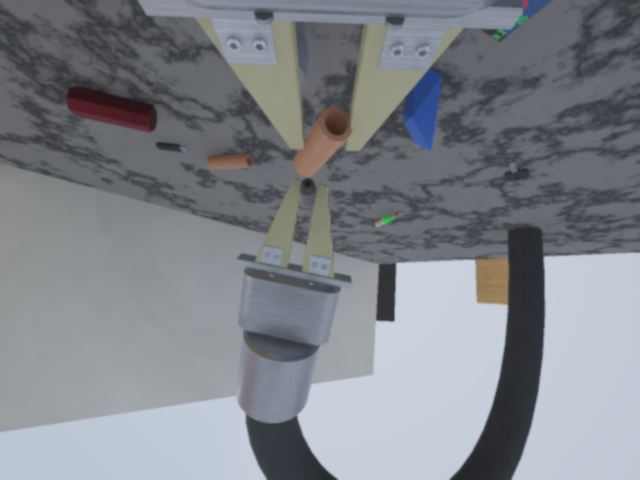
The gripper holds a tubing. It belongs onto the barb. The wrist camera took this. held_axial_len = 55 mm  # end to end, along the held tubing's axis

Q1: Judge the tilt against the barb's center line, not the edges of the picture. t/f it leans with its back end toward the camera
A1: true
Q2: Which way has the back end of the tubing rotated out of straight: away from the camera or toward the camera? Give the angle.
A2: Toward the camera, 3°
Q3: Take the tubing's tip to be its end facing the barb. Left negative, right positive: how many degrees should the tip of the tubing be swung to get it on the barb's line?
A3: 18°
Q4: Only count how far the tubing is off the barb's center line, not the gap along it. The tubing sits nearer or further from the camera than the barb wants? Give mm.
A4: Further, 4.4 mm.
